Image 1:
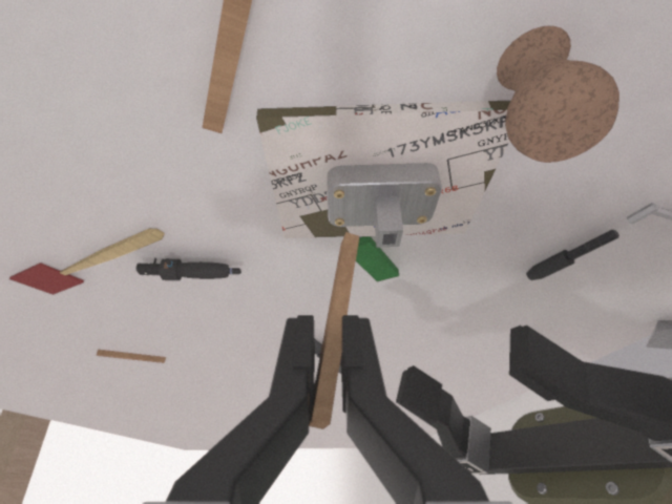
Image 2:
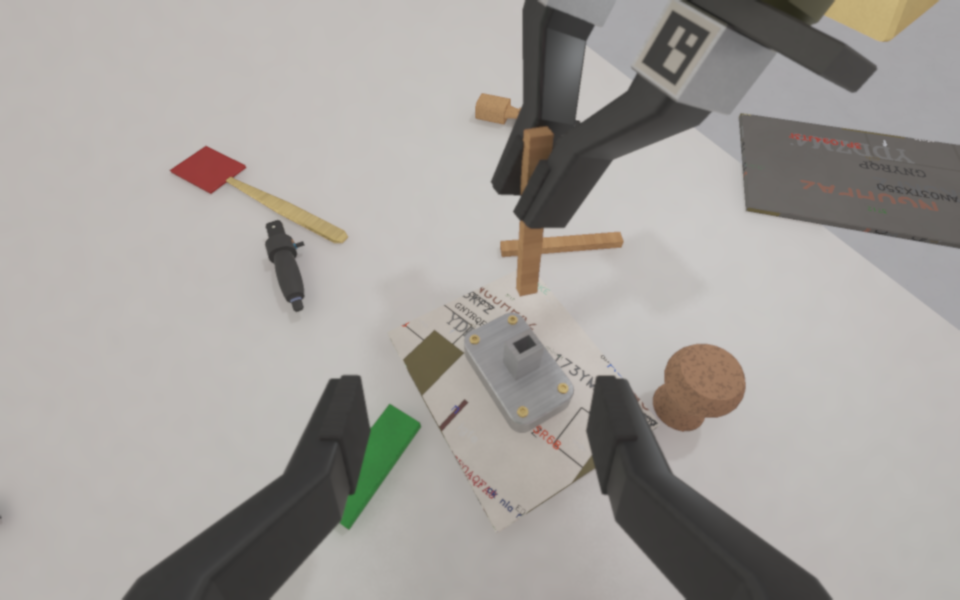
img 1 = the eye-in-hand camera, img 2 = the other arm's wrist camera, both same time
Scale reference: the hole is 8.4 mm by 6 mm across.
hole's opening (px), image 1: (389, 239)
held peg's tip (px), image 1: (350, 239)
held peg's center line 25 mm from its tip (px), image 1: (341, 292)
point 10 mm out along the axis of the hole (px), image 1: (391, 258)
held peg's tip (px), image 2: (526, 291)
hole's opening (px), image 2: (524, 344)
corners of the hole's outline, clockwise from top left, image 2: (512, 343), (528, 334), (536, 345), (519, 354)
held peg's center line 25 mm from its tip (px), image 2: (530, 245)
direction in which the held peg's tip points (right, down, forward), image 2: [0.02, 0.71, 0.70]
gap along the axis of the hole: 7.5 mm
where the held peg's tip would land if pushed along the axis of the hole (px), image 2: (525, 301)
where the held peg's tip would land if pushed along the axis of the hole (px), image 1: (349, 224)
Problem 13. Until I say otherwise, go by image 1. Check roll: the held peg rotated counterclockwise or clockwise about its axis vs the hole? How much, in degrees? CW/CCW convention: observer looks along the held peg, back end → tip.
15 deg clockwise
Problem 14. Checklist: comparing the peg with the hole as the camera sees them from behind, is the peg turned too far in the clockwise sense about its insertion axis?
Yes
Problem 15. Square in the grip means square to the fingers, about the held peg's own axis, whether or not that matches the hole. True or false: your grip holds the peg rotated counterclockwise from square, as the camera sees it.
False
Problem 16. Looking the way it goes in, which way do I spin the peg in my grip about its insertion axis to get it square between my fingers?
Counterclockwise
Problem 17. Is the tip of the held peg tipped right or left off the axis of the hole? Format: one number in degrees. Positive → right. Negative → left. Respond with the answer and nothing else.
+9
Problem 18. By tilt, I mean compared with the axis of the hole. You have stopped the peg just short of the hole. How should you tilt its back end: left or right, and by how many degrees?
Right, 9°
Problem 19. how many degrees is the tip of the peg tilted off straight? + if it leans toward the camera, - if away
-6°
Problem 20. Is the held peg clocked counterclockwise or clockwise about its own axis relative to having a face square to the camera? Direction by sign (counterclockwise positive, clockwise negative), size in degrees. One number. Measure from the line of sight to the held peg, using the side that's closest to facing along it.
-10
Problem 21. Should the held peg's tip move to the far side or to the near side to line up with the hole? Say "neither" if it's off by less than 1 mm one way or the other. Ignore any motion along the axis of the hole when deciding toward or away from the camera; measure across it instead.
far side
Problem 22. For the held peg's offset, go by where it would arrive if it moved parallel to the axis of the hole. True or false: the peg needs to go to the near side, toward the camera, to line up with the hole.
False
